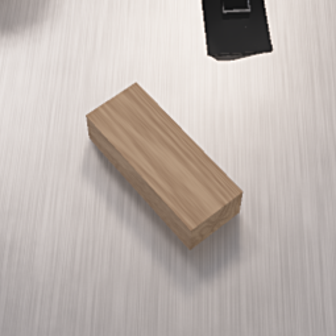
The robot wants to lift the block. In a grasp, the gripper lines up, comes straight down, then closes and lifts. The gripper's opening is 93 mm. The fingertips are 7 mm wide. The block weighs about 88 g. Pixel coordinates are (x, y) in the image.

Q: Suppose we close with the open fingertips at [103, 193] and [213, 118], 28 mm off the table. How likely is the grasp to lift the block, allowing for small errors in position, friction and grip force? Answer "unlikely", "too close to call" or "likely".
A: too close to call
